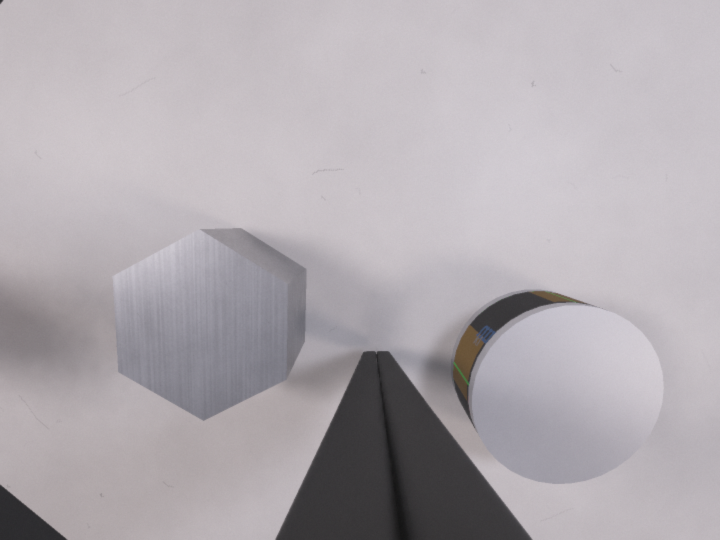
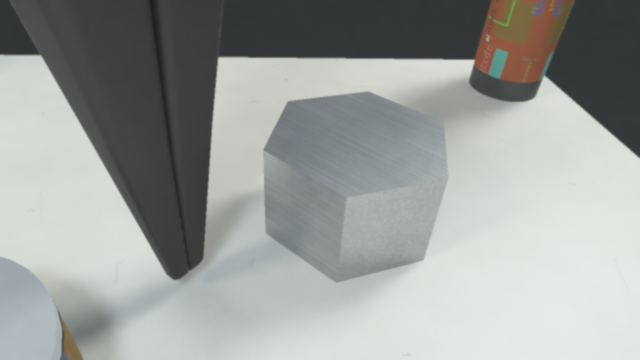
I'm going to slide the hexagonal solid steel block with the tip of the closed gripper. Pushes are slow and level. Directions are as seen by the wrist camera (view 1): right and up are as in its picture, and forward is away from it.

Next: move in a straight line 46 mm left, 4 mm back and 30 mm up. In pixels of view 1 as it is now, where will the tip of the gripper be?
(287, 298)

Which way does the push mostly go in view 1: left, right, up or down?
left

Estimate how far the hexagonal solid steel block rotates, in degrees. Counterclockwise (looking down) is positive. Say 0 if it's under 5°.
11
